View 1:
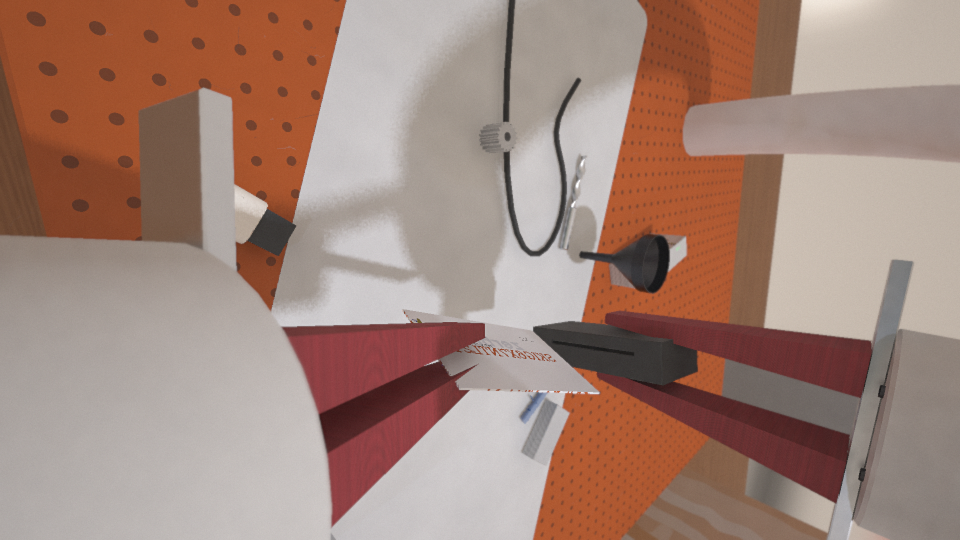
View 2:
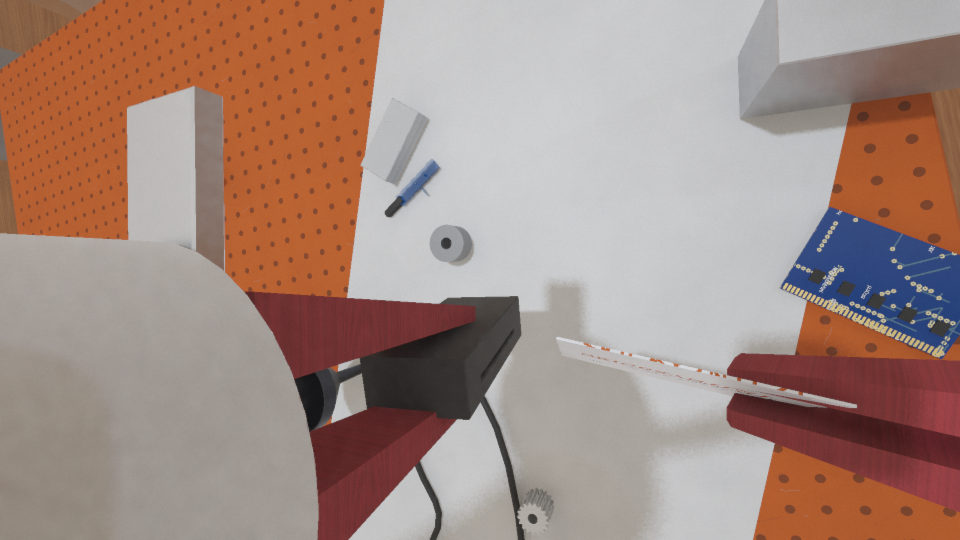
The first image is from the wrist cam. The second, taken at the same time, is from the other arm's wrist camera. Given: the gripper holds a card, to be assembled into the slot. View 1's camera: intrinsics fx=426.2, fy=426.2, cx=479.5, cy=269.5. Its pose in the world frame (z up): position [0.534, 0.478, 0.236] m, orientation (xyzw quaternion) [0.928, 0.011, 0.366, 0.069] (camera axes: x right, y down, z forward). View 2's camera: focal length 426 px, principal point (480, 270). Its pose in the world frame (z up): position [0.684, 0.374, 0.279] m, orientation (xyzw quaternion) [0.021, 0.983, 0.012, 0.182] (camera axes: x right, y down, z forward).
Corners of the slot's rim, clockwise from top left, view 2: (513, 329), (513, 332), (482, 380), (481, 375)
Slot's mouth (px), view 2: (500, 351)
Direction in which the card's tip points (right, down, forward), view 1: [0.75, 0.20, 0.63]

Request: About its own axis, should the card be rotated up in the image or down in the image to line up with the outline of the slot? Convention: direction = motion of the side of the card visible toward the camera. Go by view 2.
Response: Down

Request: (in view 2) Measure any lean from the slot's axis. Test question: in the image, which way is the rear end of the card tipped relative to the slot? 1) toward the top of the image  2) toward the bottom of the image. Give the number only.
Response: 2
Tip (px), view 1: (562, 359)
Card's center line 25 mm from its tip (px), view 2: (624, 362)
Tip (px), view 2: (559, 347)
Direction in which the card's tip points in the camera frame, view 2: [-0.94, -0.18, 0.27]
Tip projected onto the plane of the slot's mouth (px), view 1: (591, 352)
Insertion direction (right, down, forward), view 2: [-0.95, 0.04, 0.30]

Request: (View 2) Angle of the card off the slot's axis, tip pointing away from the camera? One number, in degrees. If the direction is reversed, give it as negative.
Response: -4
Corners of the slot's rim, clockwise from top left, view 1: (552, 340), (632, 352), (632, 356), (552, 343)
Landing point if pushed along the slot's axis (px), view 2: (498, 346)
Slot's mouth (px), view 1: (589, 347)
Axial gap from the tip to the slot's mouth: 25.0 mm
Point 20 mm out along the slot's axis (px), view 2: (547, 352)
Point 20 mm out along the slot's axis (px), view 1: (566, 352)

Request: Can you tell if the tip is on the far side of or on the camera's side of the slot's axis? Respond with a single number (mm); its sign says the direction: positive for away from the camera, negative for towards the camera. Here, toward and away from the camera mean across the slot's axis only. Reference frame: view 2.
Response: -2.3

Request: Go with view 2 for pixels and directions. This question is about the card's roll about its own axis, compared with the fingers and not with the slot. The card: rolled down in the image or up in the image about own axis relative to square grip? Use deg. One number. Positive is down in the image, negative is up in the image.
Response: -28
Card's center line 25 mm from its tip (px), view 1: (530, 355)
